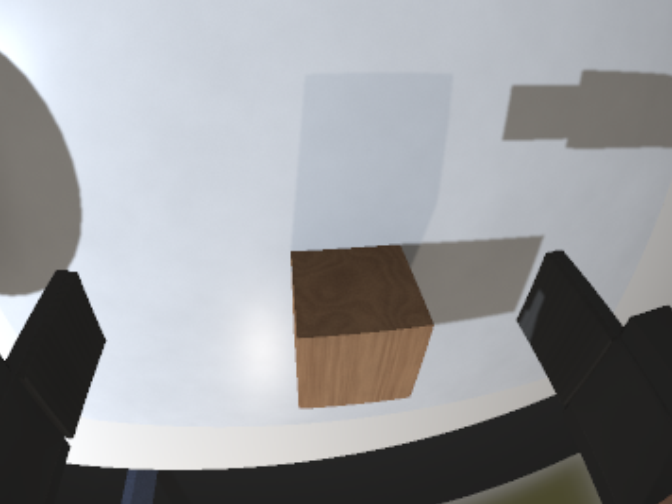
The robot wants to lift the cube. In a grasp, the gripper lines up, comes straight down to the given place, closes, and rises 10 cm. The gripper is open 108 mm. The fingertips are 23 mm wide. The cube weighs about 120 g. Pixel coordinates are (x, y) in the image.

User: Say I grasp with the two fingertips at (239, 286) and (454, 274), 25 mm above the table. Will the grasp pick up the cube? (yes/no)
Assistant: yes
